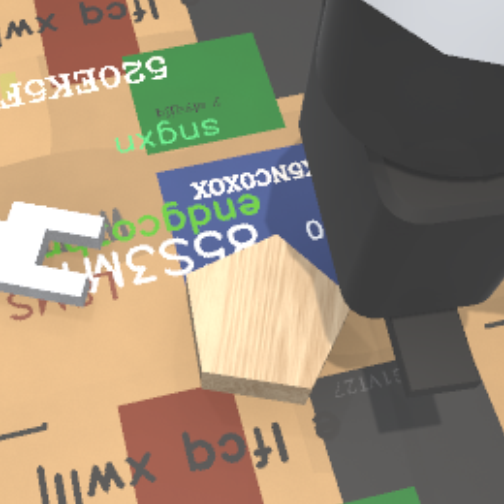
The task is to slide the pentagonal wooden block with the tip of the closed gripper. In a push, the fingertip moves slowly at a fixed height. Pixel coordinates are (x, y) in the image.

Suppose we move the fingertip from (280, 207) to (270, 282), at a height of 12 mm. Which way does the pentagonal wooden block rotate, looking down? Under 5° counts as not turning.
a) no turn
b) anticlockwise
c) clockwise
a
